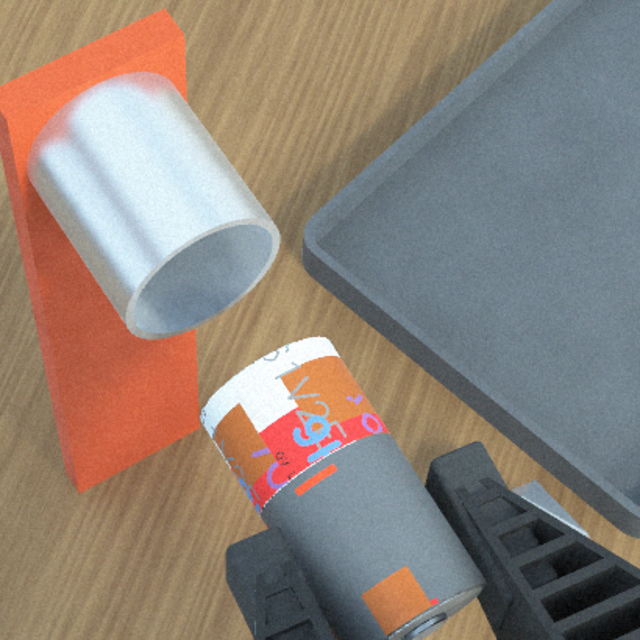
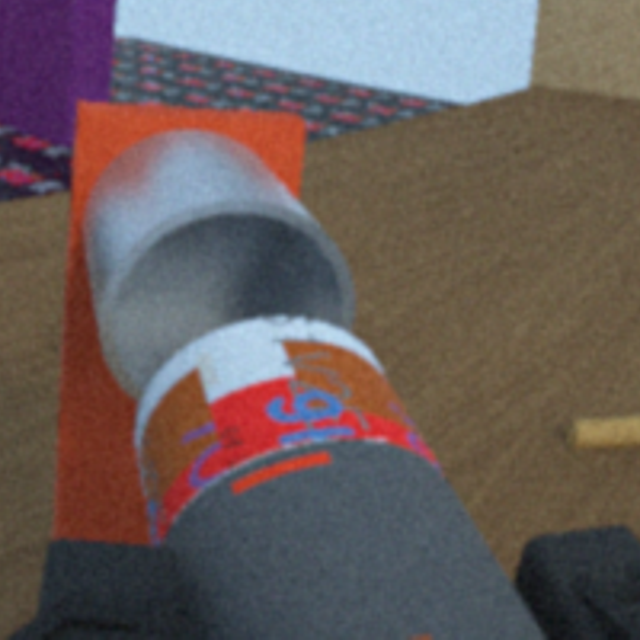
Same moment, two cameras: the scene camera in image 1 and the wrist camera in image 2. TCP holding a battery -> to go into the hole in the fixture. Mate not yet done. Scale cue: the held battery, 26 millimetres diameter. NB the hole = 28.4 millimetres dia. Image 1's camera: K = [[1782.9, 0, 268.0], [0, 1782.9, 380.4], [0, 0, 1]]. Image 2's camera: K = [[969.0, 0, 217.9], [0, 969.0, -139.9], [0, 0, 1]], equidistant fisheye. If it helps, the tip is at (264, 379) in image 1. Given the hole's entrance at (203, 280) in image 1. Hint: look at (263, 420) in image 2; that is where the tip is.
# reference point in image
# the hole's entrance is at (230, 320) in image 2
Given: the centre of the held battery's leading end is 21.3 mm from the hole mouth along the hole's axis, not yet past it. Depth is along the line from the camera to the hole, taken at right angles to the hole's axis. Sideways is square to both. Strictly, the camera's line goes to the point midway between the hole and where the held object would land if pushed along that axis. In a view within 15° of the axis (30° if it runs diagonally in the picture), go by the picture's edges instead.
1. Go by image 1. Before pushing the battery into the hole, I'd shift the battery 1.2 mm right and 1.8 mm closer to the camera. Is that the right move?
Not yet. Tilt the battery's rear end 2° right and 6° closer to the camera, pivoting on its tip. Then make that move, and push it straight in.
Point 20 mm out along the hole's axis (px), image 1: (263, 366)
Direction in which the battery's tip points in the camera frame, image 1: [-0.52, -0.81, 0.27]
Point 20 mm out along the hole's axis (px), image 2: (268, 397)
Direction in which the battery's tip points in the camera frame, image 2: [-0.17, -0.08, 0.98]
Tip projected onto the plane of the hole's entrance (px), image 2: (223, 334)
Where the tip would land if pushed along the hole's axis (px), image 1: (200, 287)
